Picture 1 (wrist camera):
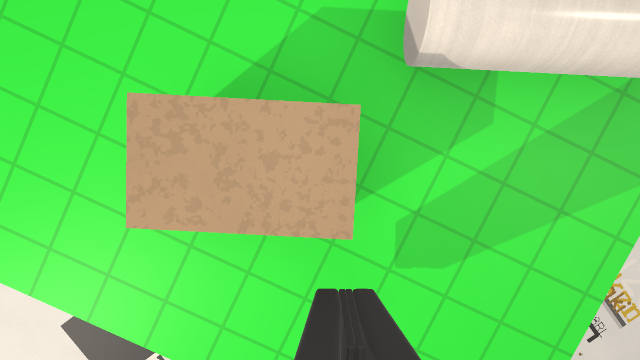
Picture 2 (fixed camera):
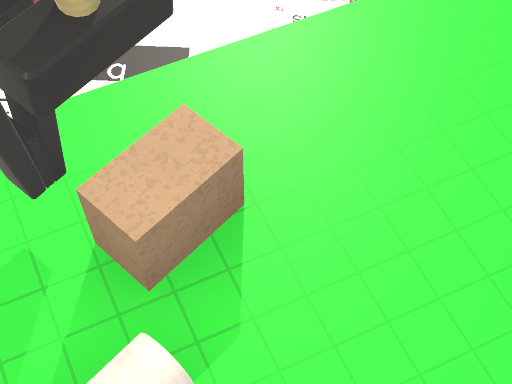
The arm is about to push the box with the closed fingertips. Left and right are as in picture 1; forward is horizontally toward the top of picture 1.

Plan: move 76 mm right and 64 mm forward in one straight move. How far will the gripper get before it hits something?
All the way
